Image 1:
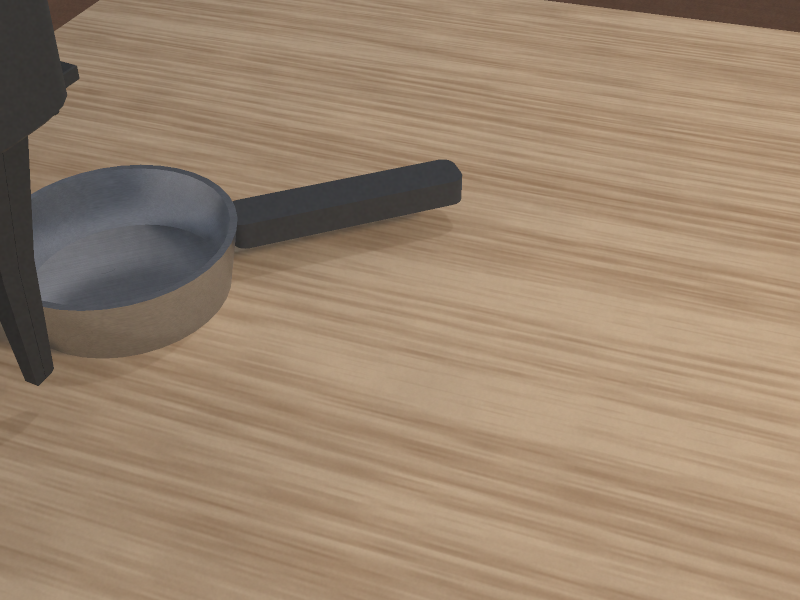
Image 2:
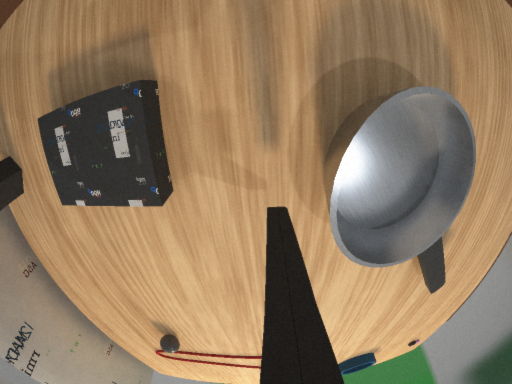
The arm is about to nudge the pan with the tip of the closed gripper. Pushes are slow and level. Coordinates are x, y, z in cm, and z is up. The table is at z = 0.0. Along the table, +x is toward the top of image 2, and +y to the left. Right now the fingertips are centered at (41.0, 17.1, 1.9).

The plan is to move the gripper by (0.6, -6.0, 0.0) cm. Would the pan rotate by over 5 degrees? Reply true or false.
false

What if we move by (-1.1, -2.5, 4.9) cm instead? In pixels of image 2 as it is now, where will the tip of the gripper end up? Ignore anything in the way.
(343, 295)

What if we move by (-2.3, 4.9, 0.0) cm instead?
(194, 240)

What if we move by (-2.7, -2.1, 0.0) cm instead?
(307, 246)
